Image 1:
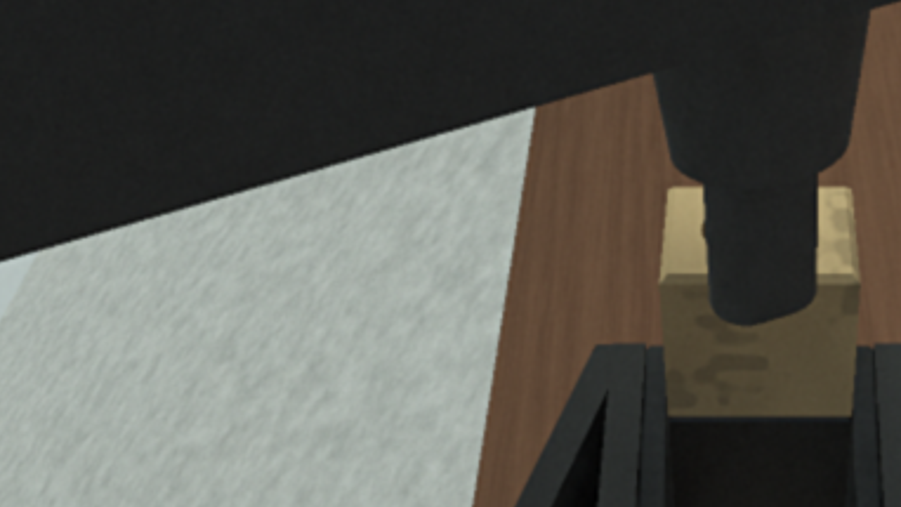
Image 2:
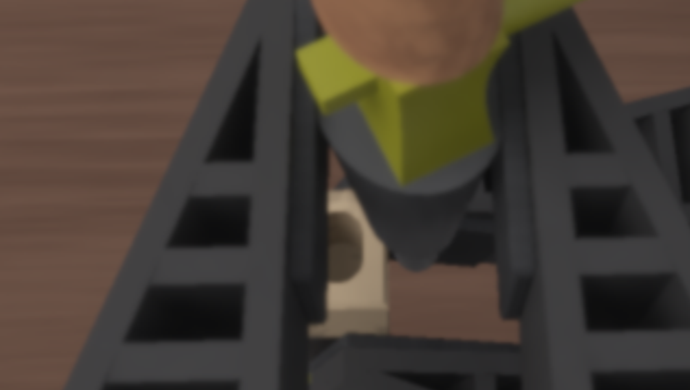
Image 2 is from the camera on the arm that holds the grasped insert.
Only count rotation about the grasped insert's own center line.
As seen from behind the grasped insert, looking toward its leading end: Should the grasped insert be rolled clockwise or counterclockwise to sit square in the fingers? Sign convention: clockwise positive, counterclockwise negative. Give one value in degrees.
+26
